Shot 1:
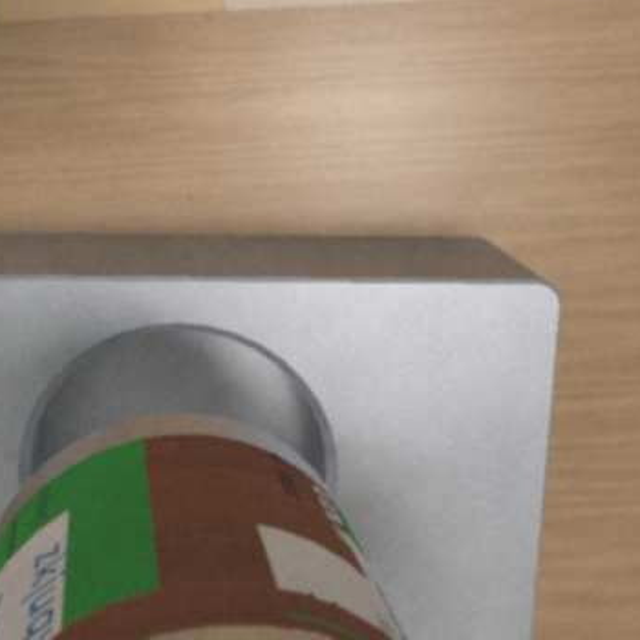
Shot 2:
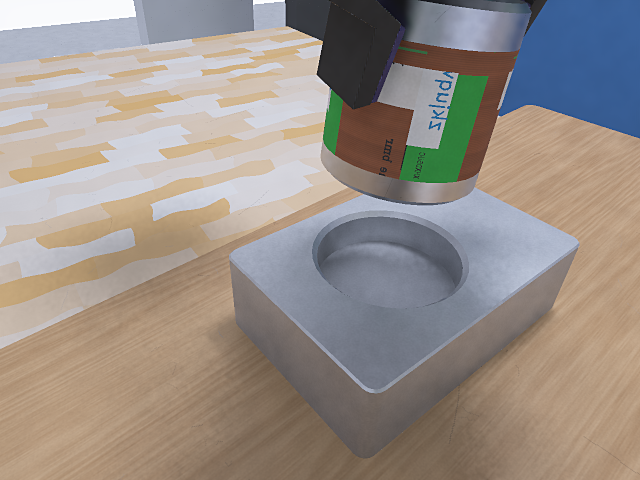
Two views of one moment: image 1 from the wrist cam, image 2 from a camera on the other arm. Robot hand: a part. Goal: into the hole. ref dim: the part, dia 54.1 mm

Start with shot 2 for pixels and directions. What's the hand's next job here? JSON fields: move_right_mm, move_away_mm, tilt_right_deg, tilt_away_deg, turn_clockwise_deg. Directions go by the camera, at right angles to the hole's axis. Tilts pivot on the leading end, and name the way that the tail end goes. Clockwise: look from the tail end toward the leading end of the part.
{"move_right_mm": 2.0, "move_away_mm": -1.8, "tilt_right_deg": -5, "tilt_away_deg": -6, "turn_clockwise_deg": 0}
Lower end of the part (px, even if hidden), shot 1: [170, 578]
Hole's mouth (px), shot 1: [178, 476]
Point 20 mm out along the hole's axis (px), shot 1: [173, 536]
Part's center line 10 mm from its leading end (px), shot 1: [176, 624]
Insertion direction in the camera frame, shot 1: [0.00, -0.18, 0.98]
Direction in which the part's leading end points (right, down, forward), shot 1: [-0.13, -0.18, 0.98]
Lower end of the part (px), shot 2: [395, 171]
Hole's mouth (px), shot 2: [389, 253]
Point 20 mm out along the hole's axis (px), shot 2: [395, 210]
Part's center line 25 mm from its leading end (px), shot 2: [412, 100]
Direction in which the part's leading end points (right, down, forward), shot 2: [-0.13, 0.84, 0.52]
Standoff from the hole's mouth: 34.9 mm
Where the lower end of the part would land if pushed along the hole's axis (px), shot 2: [385, 249]
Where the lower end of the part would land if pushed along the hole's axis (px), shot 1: [178, 463]
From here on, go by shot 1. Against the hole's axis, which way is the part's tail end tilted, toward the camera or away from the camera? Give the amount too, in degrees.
1 deg toward
